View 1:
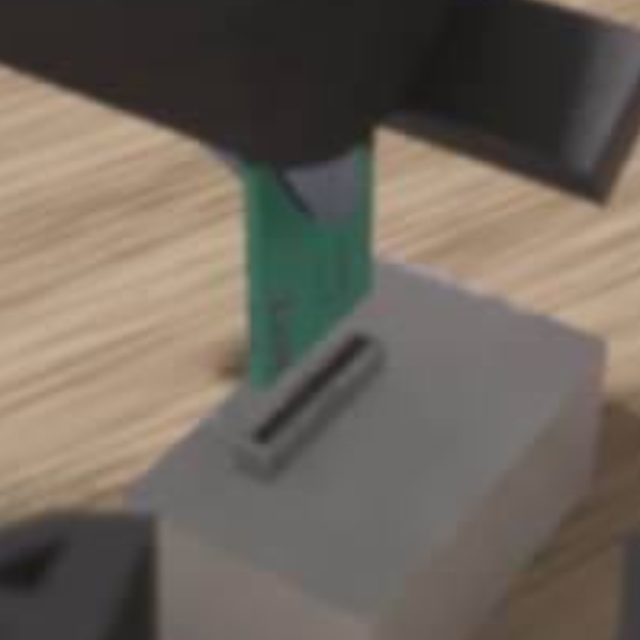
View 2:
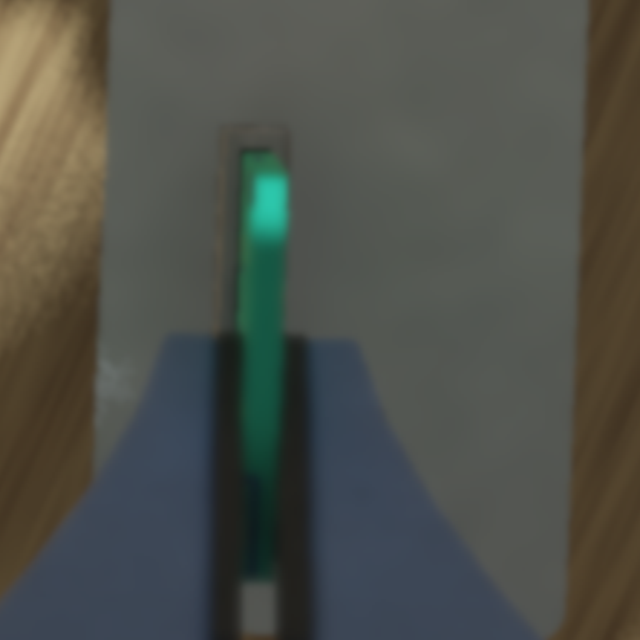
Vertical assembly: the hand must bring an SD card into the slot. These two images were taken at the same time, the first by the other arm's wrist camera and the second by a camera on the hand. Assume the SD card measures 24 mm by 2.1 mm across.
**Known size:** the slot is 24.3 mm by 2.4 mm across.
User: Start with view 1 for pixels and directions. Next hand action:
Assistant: It's lined up and straight, so slide it straight in.
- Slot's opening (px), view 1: [312, 387]
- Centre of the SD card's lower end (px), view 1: [312, 339]
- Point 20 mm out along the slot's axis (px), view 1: [312, 260]
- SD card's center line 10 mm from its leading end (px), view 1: [312, 274]
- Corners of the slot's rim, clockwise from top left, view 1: [249, 437], [357, 334], [372, 340], [265, 445]
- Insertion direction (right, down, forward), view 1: [-0.05, 0.82, 0.57]
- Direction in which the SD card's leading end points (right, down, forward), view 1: [-0.04, 0.82, 0.56]
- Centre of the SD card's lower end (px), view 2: [252, 319]
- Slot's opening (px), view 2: [249, 308]
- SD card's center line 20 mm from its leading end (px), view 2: [258, 354]
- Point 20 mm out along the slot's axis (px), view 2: [256, 340]
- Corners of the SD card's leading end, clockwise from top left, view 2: [244, 152], [273, 153], [260, 485], [231, 484]
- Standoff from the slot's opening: 7.9 mm
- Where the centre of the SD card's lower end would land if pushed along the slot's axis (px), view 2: [250, 307]
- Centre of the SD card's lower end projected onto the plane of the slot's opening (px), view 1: [313, 387]

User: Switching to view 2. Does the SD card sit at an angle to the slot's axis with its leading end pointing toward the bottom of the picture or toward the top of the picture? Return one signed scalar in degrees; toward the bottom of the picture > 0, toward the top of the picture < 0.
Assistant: 0
